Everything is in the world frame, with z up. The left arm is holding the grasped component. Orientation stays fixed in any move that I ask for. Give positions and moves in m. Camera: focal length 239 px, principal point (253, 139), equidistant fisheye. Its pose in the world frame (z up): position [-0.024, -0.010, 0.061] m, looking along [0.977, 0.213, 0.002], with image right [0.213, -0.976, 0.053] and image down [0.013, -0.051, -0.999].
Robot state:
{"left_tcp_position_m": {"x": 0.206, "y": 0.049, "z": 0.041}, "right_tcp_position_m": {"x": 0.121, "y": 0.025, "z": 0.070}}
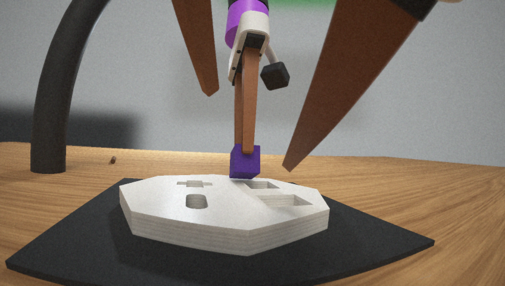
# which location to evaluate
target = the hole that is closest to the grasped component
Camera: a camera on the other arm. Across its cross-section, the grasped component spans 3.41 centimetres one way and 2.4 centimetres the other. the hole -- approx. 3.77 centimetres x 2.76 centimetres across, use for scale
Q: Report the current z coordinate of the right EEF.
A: 0.070 m

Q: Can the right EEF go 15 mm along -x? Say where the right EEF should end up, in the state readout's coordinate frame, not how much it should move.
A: {"x": 0.106, "y": 0.025, "z": 0.070}
